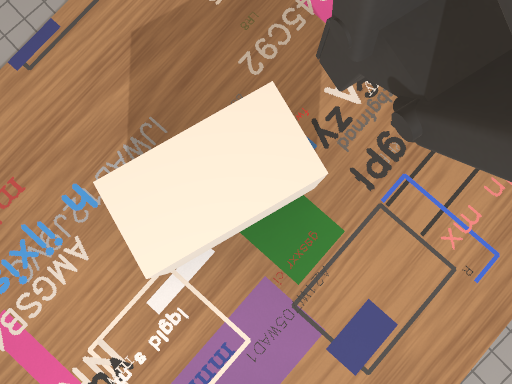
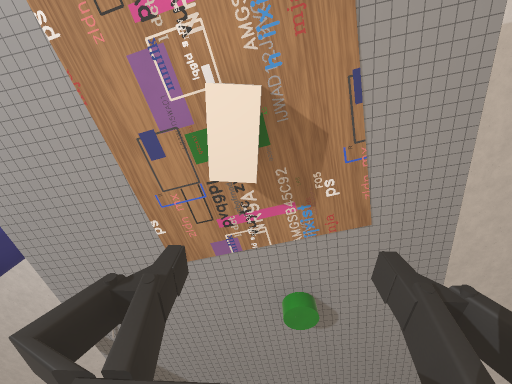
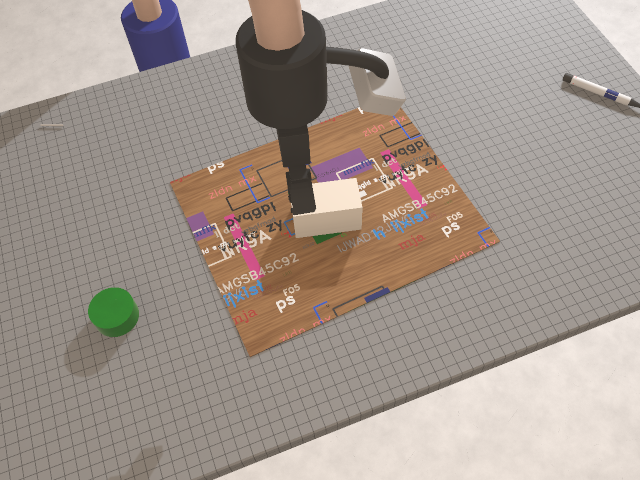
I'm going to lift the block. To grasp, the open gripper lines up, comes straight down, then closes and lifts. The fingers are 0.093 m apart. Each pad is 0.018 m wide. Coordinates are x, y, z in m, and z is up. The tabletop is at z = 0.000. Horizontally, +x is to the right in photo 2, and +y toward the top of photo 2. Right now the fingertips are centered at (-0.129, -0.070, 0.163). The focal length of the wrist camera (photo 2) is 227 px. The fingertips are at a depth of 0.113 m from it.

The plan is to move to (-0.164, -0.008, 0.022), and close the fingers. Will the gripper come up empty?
No
